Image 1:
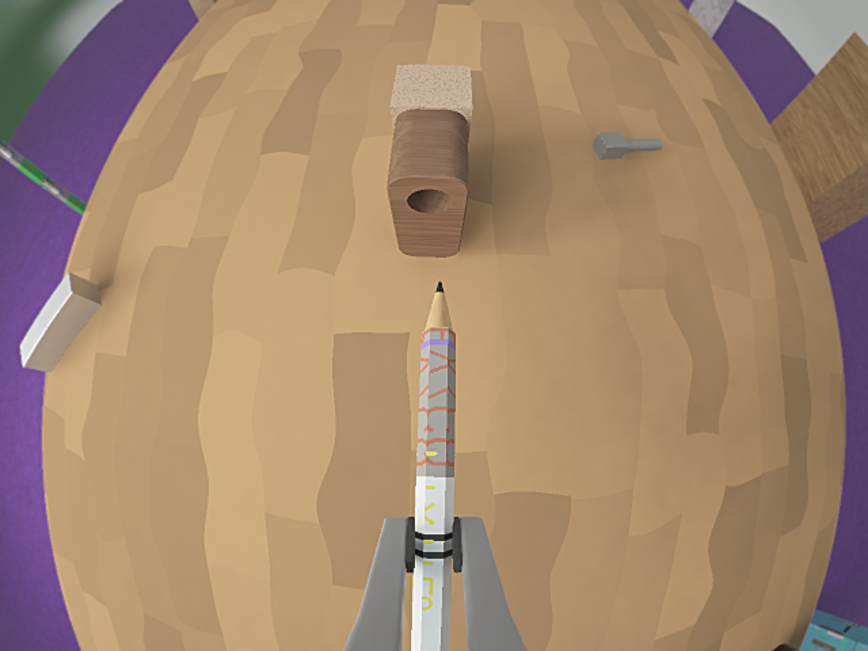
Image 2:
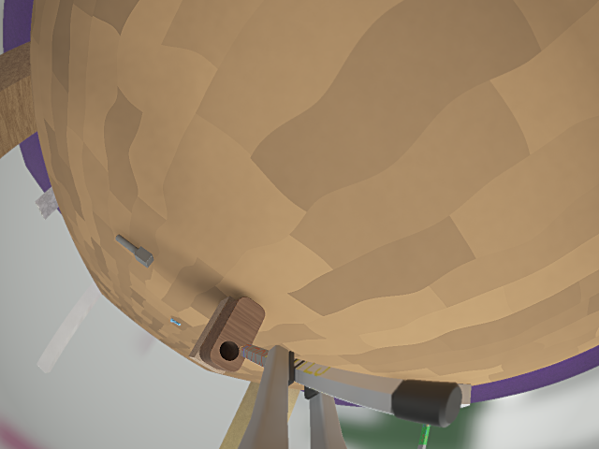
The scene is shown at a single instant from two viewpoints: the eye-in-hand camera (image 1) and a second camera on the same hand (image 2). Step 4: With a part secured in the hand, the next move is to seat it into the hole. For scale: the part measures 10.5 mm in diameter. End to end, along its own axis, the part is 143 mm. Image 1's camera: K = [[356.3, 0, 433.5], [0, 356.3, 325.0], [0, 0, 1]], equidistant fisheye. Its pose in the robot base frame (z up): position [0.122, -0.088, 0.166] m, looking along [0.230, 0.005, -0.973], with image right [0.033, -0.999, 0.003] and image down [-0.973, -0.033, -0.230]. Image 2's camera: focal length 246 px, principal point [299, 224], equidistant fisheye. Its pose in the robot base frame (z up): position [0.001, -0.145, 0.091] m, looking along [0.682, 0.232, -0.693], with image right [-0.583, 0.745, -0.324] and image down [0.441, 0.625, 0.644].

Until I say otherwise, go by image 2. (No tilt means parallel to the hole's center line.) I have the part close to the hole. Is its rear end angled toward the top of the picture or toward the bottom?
Bottom
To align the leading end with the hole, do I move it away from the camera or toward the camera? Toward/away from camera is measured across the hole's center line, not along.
Away
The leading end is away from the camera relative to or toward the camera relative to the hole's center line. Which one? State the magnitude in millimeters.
Toward, 4 mm
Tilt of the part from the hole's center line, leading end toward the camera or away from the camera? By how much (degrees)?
Away, 6°
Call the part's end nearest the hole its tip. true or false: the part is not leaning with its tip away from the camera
false
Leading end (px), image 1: [440, 282]
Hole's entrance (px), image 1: [429, 202]
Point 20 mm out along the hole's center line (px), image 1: [427, 250]
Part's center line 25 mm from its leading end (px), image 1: [438, 354]
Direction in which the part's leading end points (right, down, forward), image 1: [0.03, -0.91, 0.41]
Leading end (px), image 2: [239, 347]
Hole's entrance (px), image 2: [229, 350]
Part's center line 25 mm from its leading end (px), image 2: [252, 353]
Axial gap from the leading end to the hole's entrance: 32 mm
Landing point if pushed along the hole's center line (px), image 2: [224, 348]
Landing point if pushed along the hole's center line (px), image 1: [442, 202]
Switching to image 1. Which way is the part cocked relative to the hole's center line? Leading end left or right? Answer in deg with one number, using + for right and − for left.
0
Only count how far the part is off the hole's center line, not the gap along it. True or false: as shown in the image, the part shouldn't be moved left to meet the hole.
False
